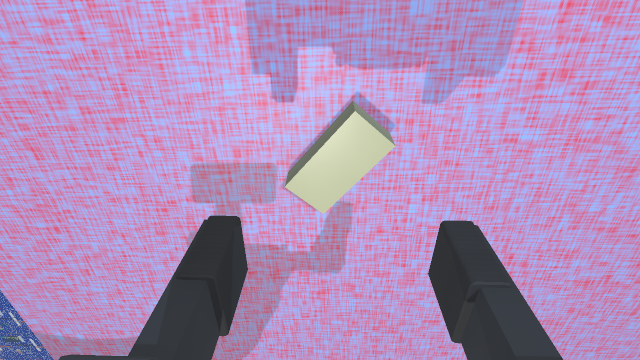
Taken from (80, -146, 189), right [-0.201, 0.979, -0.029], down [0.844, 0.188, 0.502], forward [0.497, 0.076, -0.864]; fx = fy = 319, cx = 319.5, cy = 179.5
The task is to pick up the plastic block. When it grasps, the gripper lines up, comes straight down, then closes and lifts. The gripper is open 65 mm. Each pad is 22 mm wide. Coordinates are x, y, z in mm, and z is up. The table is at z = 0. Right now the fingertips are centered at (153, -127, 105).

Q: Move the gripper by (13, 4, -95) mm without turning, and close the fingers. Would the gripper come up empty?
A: No

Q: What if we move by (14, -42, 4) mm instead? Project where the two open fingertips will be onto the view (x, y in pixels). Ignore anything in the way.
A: (117, 261) and (303, 266)

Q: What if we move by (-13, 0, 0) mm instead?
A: (248, 214) and (449, 218)

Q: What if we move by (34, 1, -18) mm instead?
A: (250, 275) and (396, 279)

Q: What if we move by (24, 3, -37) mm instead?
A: (263, 231) and (398, 234)
